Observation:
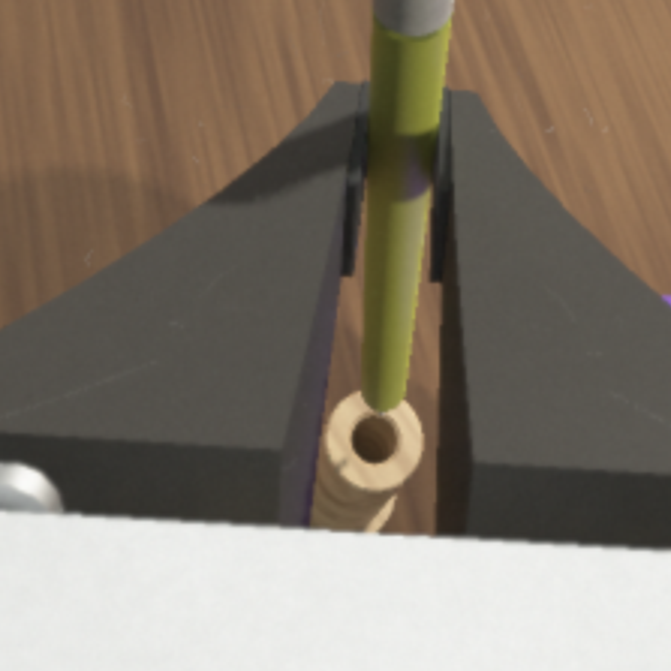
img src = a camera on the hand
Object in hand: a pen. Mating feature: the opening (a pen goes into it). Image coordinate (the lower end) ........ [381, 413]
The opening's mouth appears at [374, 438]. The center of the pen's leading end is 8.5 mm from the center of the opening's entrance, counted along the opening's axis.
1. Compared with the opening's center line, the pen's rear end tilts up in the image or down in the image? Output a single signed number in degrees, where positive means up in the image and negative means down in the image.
+1
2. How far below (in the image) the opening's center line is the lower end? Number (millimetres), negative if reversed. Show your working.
Lower end at [381, 413], opening at [374, 438]
Gap along the axis ≈ 8.5 mm
Pushed straight in, it lands at [372, 427]
Its miss has a component of 11.3 px up in the image
Scale that way ≈ 5.86 px/mm
Offset = 11.3 / 5.86 = 1.9 mm
Answer: -1.9
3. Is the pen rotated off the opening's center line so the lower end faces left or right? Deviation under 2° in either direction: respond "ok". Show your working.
Lower end at [381, 413]
50 mm back along its center line: [389, 301]
If it were straight, that would be at [447, 310]
The difference has a component of 57.1 px left
At about 7.14 px/mm, that's 57.1 / 7.14 = 8.0 mm
Its rear end leans asin(8.0 / 50) = 9° that way, so its lower end points right
Answer: Right
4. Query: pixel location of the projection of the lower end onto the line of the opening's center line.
[383, 425]
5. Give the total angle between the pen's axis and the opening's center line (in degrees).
9
